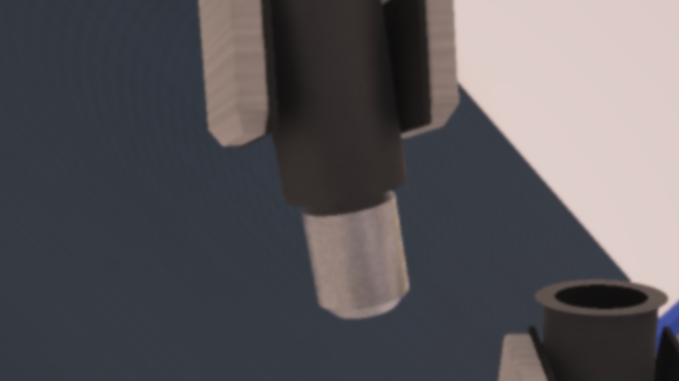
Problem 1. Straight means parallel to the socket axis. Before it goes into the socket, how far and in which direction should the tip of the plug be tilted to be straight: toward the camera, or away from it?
3° toward the camera

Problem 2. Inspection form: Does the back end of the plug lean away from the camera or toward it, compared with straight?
The back end leans 3° toward the camera.

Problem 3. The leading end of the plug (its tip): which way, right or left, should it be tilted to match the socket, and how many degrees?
Left, 7°

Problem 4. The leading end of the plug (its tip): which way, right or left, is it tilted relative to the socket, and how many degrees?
Right, 7°

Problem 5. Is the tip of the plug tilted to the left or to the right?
The tip is tilted to the right.

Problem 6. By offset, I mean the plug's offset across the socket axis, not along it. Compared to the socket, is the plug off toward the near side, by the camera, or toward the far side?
Toward the near side, 9 mm.

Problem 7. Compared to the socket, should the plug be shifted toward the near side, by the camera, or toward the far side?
Toward the far side, 9 mm.

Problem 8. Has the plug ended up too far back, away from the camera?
No

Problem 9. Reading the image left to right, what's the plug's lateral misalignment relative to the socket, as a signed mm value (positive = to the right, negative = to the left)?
-27 mm

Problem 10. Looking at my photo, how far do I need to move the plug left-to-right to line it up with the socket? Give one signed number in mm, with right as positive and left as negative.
+27 mm
